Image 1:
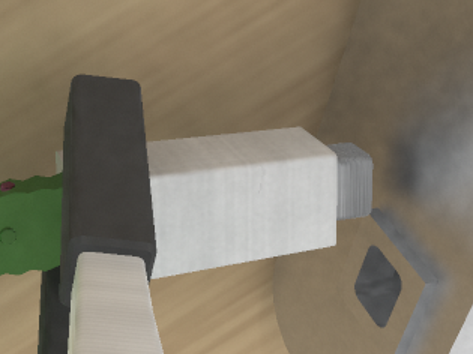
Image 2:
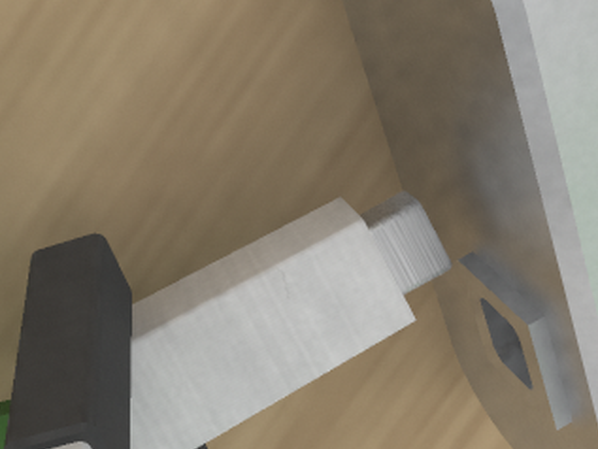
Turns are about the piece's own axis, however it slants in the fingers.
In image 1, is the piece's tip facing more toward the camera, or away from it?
away
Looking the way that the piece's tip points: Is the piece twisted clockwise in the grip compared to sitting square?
no
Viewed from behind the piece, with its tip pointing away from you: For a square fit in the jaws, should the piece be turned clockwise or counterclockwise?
clockwise
